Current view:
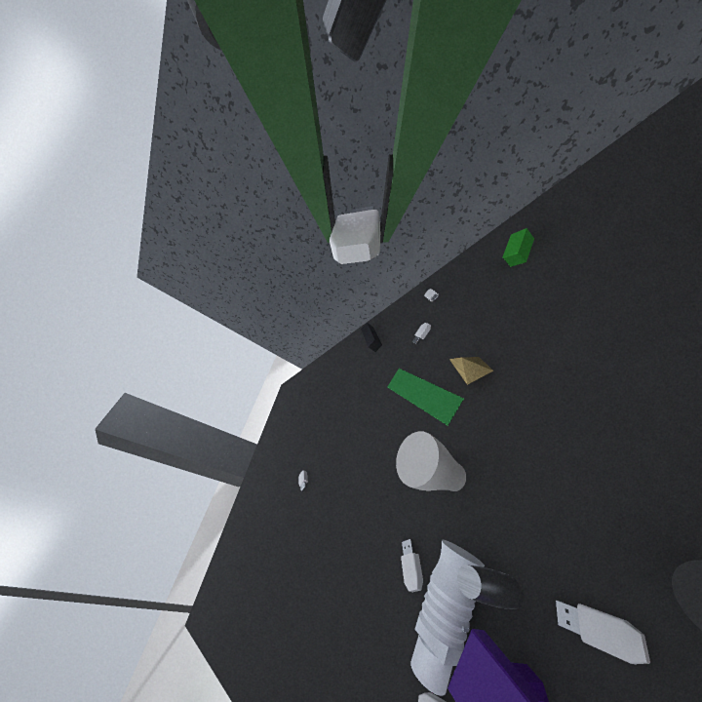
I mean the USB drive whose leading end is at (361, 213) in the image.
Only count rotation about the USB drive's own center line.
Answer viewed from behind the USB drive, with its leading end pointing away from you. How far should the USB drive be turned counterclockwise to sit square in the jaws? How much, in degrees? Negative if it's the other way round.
-9
